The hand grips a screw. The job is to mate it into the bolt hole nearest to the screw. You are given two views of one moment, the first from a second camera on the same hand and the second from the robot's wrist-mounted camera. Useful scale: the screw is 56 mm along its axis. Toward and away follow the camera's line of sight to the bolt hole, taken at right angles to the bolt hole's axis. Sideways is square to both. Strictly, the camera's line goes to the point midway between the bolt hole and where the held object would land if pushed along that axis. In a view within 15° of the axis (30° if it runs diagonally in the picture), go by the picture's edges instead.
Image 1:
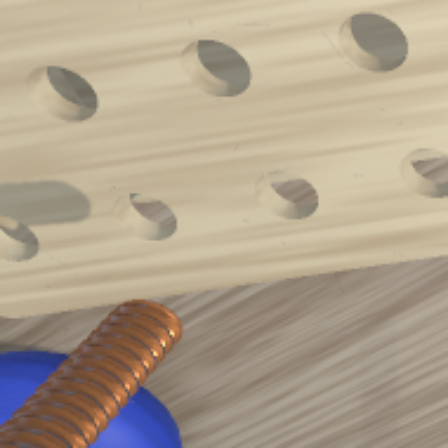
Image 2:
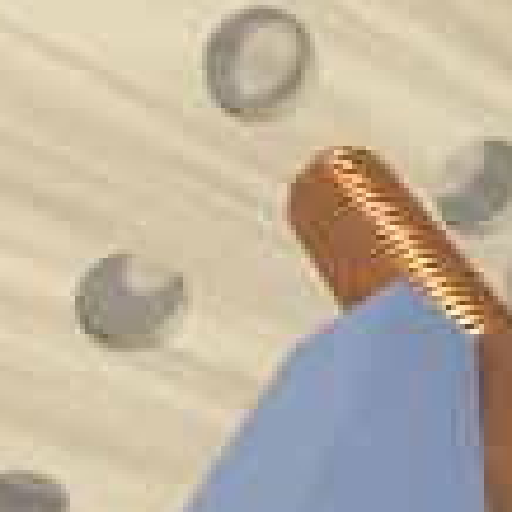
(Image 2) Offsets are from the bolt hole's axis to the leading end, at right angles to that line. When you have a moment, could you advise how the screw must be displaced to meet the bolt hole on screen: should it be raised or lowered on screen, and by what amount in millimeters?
Raised, 3.2 mm
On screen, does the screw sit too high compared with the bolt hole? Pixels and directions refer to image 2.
No
